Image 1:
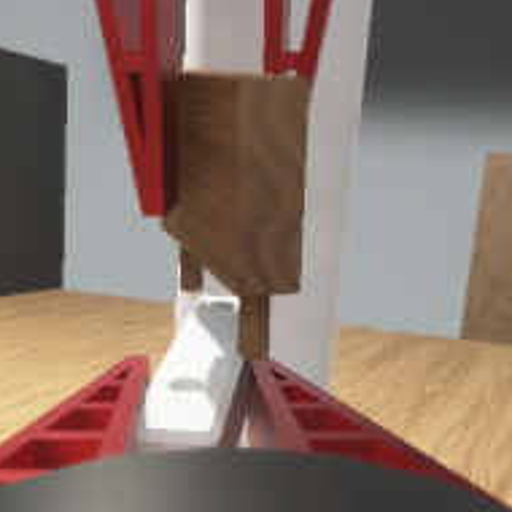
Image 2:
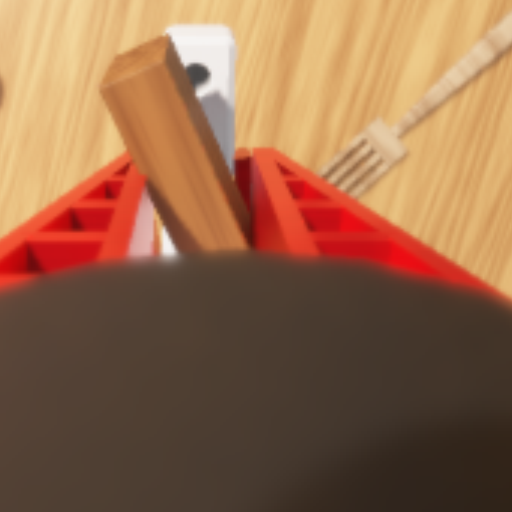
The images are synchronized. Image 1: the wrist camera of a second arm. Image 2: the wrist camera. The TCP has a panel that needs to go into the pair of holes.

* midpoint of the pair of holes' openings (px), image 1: (206, 339)
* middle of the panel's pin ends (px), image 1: (218, 319)
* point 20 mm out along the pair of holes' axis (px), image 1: (205, 242)
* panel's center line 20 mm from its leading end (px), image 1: (219, 221)
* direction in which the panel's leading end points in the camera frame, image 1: [0.01, 0.92, 0.40]
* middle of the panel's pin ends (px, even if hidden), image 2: (204, 167)
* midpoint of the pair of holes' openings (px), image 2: (196, 185)
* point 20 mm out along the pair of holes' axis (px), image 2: (195, 215)
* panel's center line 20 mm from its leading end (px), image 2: (205, 194)
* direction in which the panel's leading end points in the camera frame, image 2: [0.01, -0.31, 0.95]
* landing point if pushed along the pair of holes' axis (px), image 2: (204, 163)
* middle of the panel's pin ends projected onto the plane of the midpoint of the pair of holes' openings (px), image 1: (218, 332)
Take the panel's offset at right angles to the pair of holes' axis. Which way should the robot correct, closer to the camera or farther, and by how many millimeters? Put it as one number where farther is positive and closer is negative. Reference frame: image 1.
-4.6 mm
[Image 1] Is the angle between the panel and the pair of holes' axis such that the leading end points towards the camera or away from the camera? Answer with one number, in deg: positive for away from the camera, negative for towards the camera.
-1
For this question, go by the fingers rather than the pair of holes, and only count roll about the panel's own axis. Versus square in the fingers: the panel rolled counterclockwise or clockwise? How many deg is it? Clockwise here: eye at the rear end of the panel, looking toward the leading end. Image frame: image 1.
24 degrees counterclockwise
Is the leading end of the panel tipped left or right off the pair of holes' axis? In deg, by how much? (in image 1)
1 degree left
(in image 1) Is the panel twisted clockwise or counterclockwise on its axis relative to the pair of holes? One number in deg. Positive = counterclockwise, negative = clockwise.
24
